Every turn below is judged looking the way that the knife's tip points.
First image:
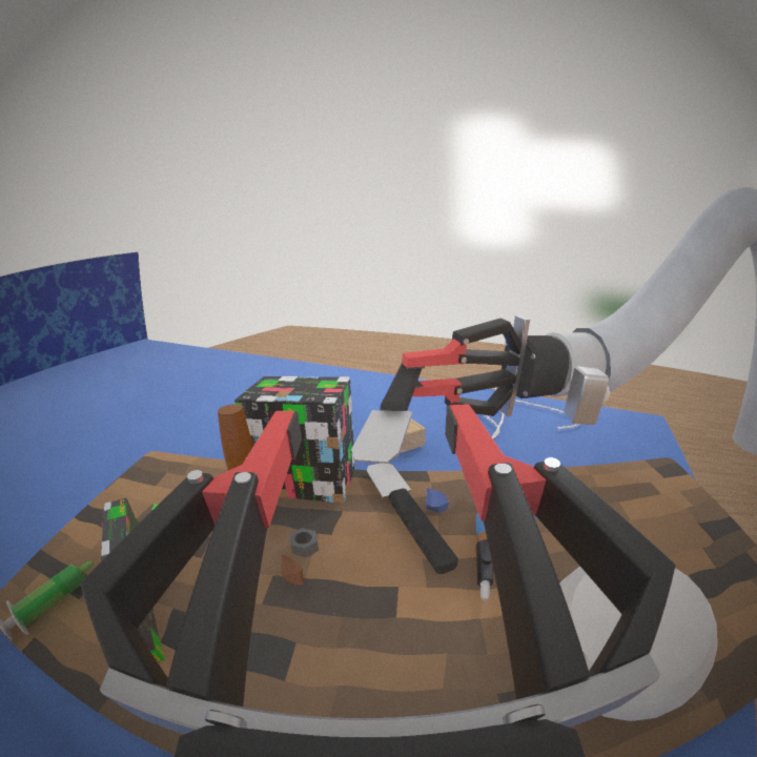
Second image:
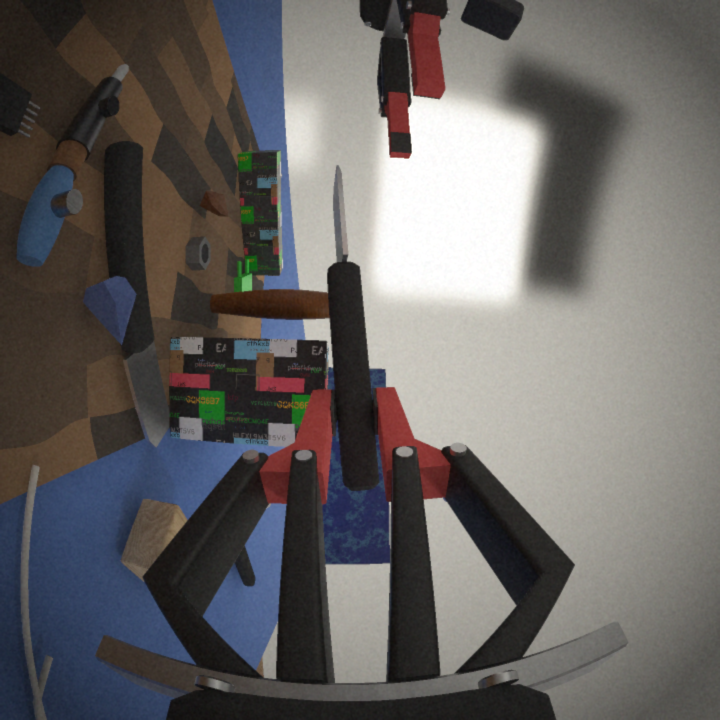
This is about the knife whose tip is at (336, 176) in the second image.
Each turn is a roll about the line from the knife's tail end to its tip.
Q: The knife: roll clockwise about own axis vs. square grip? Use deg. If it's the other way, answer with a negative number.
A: +8

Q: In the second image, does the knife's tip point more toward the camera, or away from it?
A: away

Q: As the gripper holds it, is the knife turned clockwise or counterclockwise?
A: clockwise
